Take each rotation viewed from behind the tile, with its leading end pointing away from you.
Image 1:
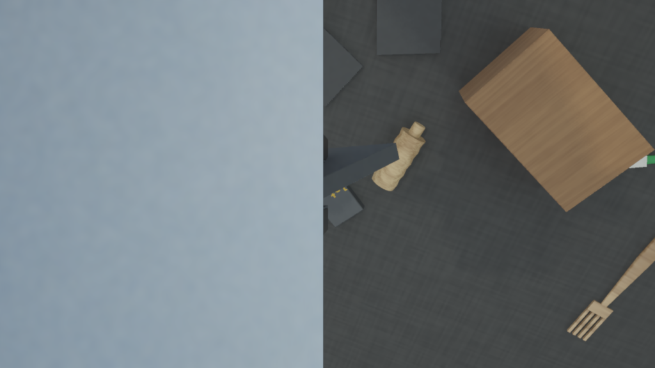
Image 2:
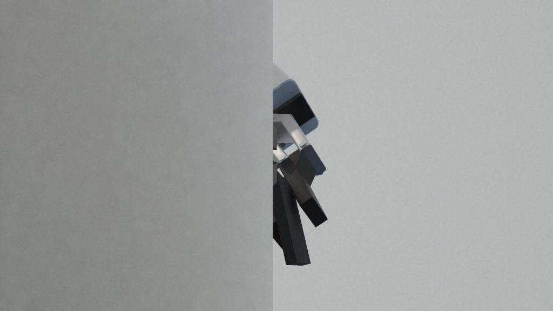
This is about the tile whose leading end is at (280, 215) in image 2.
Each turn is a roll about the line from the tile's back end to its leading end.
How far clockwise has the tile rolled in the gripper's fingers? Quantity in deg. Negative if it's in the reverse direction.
-20
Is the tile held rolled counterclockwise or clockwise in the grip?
Counterclockwise
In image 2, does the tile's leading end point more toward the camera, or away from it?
Toward
